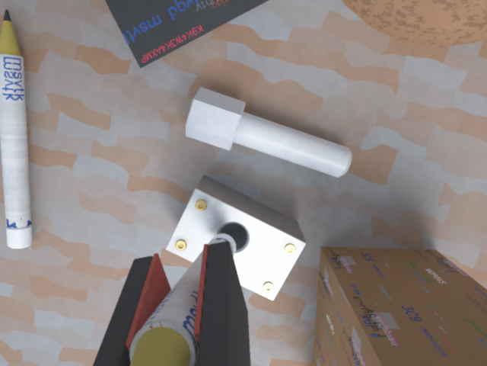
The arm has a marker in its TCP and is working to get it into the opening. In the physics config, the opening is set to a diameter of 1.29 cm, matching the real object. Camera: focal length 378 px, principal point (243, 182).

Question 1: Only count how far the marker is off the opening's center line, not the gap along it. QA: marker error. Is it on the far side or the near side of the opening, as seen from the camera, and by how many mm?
Far side, 1.4 mm
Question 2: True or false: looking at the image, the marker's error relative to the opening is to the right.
False
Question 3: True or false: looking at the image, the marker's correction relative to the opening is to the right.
True
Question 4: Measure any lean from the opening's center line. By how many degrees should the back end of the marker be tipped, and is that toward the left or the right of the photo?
4°, toward the right.
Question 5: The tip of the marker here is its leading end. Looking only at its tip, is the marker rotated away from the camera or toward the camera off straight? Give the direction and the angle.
Away from the camera, 10°
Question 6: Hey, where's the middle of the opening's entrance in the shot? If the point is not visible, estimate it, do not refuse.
(233, 237)
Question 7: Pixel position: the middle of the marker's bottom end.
(222, 246)
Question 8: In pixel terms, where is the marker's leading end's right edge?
(233, 248)
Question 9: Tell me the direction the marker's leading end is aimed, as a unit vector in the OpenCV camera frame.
[0.05, -0.03, 1.00]
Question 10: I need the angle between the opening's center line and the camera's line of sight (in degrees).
20
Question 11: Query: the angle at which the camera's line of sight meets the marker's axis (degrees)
13
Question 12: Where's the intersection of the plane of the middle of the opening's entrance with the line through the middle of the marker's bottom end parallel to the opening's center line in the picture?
(223, 239)
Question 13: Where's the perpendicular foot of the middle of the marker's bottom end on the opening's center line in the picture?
(232, 244)
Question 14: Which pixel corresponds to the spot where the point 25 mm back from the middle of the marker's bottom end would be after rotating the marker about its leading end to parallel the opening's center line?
(218, 273)
